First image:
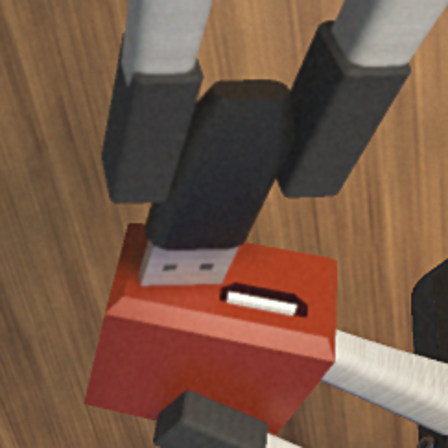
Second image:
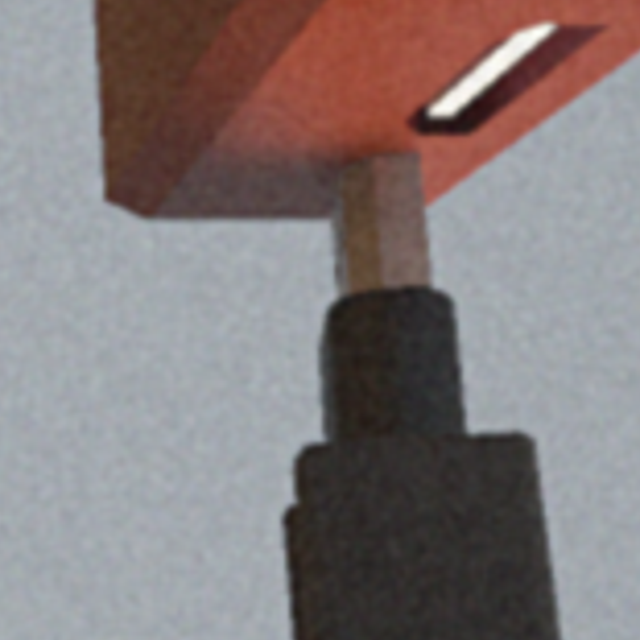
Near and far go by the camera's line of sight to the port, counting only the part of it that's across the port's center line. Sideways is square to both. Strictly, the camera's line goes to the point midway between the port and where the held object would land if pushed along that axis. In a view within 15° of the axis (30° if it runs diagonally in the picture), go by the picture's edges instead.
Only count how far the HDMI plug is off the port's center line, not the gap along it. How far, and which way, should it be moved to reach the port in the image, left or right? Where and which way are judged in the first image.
15 mm right
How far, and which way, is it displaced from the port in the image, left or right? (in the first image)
15 mm left
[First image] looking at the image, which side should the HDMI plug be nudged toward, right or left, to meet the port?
right
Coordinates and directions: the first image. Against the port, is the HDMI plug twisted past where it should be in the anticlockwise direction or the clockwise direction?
anticlockwise
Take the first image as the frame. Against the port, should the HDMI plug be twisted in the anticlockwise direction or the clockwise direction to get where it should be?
clockwise
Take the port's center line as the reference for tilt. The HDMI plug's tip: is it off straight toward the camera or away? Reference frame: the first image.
Toward, by 1.9°.
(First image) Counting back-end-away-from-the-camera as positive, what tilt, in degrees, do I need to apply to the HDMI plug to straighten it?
-1.9 degrees
